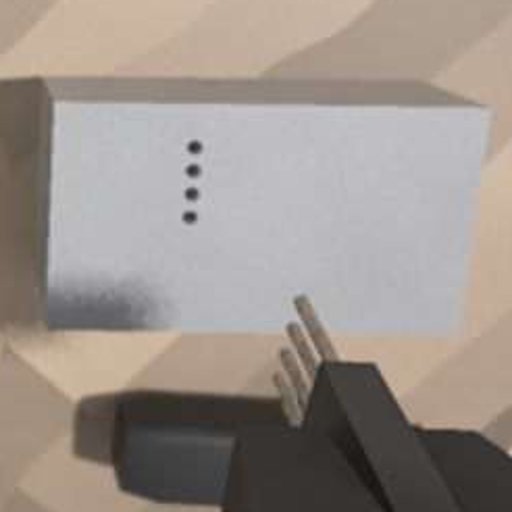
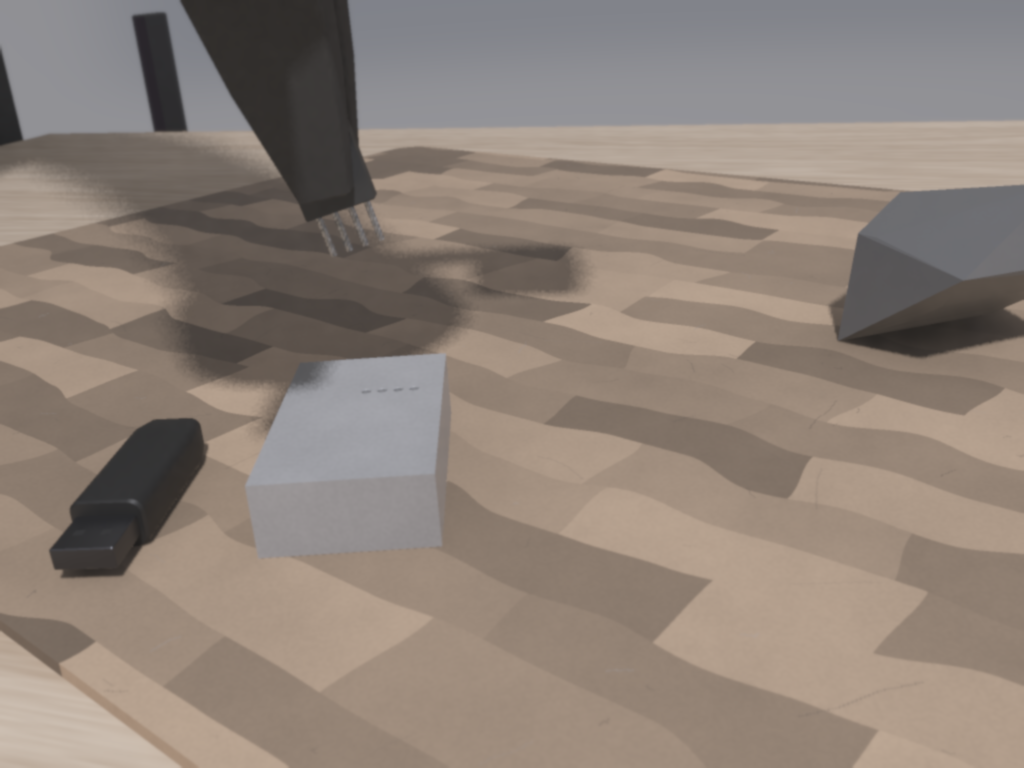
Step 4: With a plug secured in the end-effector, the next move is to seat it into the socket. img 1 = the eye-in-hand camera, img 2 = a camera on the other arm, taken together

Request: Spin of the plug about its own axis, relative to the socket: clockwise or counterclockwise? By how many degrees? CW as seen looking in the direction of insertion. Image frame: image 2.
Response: 0.0°

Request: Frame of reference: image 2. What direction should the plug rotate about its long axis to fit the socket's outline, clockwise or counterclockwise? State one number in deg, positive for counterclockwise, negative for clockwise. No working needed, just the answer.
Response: 0.0
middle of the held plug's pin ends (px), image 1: (289, 339)
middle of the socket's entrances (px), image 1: (192, 183)
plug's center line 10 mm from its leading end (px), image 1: (332, 433)
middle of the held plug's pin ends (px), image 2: (357, 247)
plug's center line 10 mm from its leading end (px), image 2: (339, 202)
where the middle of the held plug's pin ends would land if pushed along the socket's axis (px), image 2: (375, 389)
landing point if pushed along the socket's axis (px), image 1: (187, 205)

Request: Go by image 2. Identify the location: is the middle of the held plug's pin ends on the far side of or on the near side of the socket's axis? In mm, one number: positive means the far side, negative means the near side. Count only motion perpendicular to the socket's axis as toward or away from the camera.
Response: 1

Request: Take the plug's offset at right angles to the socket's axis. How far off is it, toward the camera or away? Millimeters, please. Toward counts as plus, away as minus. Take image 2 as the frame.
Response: -1 mm
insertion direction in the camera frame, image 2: [0.06, 0.92, 0.39]

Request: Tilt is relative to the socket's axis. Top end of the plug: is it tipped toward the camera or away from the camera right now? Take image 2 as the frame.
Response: away

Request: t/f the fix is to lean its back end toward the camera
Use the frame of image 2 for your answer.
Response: true
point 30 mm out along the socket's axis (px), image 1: (287, 297)

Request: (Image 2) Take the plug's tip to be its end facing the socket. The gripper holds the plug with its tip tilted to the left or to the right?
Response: The tip is tilted to the right.

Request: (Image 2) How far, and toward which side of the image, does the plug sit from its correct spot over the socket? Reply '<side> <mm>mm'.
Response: left 3mm
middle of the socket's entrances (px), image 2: (390, 389)

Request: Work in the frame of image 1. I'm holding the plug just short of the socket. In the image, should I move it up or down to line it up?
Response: up

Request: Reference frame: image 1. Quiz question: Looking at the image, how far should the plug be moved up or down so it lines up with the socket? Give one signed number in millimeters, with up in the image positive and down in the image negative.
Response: +3 mm
